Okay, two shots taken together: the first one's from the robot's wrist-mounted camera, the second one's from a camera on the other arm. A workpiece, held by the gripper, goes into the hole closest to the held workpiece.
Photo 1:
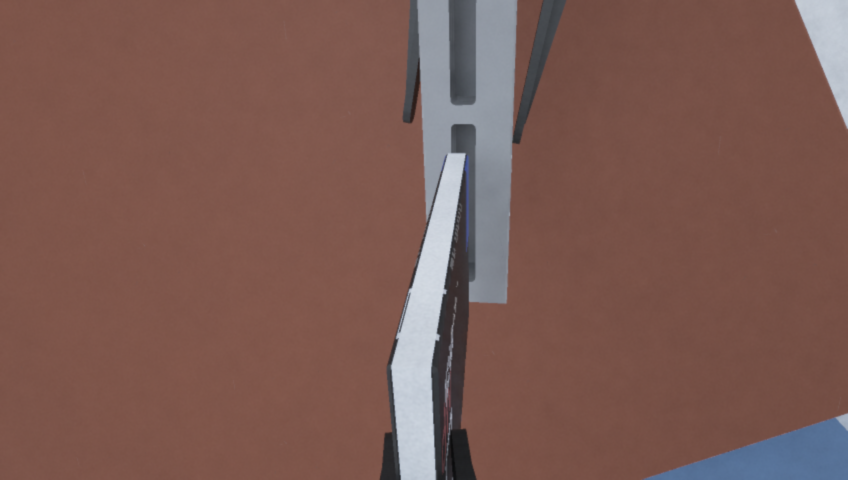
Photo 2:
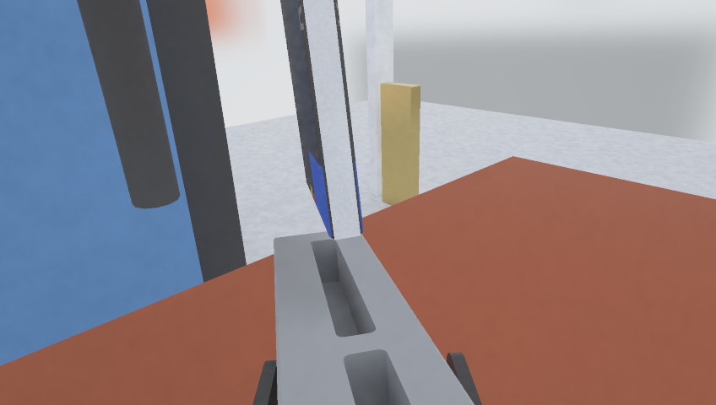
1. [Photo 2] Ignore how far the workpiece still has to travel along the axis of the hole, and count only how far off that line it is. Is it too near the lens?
No
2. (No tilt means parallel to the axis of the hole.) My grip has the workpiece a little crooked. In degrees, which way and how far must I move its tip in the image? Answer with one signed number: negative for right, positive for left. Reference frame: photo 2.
3°
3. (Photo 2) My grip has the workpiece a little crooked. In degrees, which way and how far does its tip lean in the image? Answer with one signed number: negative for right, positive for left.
-3°
